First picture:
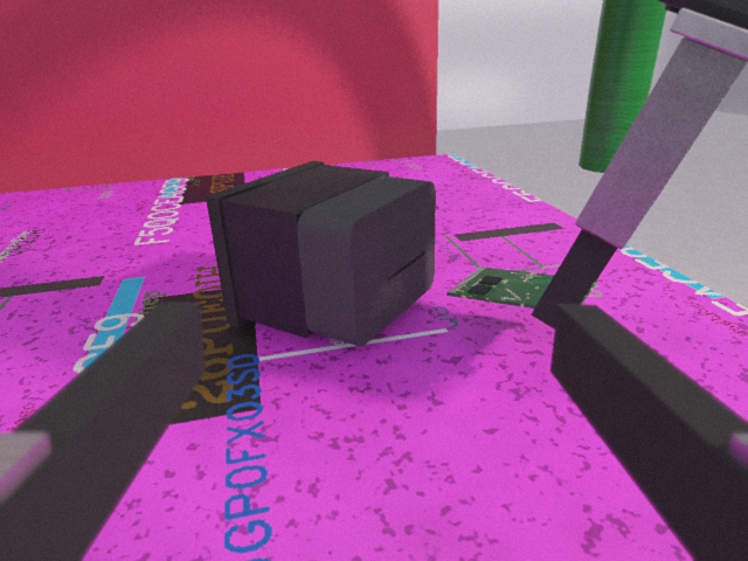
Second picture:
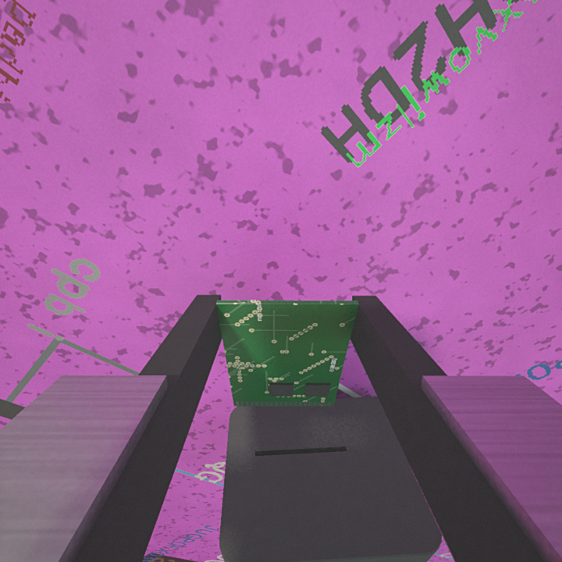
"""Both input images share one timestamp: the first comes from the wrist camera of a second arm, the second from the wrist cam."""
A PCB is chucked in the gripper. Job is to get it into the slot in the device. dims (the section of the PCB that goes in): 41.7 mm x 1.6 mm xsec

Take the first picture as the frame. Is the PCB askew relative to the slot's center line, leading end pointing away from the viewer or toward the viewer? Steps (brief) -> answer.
If it were straight, the PCB would be seen about 70° from end-on
It's seen about 67° from end-on
Its back end leans 70 - 67 = 3° toward the viewer, so its leading end points away from the viewer
Answer: Away

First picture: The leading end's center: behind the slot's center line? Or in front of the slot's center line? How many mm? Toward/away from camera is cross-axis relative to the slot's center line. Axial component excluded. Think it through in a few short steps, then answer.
The first picture: leading end at (464,280), slot at (407,265)
The second picture: leading end at (283,404), slot at (300,451)
Let g be the gap along the axis, d the offset away from the first picture's camera, and s the offset downward in the first picture
s ≈ 1.4 mm
In the first picture it looks 30.9 mm out along the axis: 0.9 g + 0.44 d = 30.9
In the second picture it looks -8.2 mm across the axis (right is positive): -0.95 d + 0.31 s = -8.2
Solving: g = 29.9 mm, d = 9.1 mm
Answer: 9.1 mm behind

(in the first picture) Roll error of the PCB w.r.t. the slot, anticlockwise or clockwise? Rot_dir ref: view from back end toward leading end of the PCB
Clockwise

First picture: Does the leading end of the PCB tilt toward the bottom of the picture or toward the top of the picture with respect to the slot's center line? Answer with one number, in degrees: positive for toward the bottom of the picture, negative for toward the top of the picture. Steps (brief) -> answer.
Leading end at (464,280)
50 mm back along its center line: (560,292)
If it were straight, that would be at (560,300)
The difference has a component of 7.6 px toward the top of the picture
At about 2.09 px/mm, that's 7.6 / 2.09 = 3.6 mm
Its back end leans asin(3.6 / 50) = 4° that way, so its leading end points toward the bottom of the picture
Answer: +4
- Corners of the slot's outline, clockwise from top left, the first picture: (387,278), (425,250), (425,254), (387,282)
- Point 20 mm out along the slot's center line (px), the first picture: (440,272)
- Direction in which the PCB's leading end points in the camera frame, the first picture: [-0.83, -0.12, 0.55]
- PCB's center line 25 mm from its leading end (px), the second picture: (284,371)
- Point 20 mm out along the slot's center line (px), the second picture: (302,428)
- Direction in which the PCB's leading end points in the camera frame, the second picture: [-0.01, 0.74, 0.67]
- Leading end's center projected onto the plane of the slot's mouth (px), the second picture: (284,440)
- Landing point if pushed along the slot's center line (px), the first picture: (413,269)

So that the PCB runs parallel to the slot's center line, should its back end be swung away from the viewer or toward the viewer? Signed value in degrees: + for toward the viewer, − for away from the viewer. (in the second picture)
-5

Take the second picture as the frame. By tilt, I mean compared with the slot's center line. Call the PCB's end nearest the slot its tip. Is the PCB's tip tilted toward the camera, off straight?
No.
